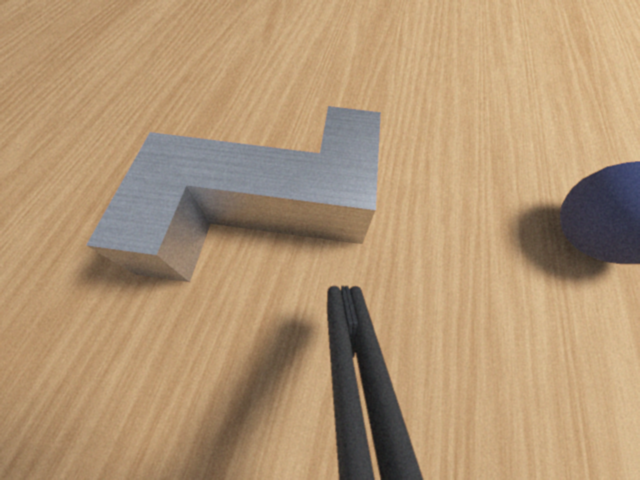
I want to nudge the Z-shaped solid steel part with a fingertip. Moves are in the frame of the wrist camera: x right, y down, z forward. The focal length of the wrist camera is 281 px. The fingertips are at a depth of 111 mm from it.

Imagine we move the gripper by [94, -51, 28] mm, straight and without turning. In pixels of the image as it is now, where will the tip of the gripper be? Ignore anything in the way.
[527, 185]

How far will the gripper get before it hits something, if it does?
All the way
